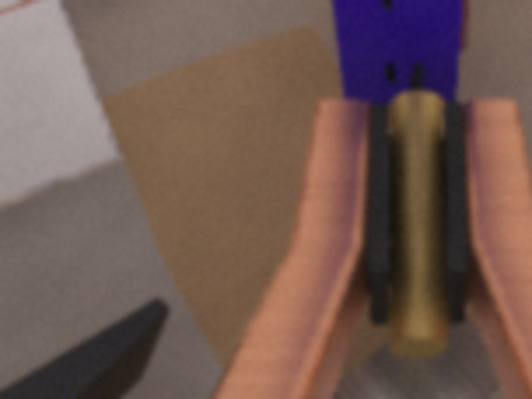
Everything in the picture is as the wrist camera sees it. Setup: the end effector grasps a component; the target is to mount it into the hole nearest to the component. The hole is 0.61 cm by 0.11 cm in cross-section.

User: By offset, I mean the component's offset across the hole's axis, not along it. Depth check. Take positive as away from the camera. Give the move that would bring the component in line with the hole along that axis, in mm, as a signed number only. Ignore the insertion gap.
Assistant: +2
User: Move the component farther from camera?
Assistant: Yes
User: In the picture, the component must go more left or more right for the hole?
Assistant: More left
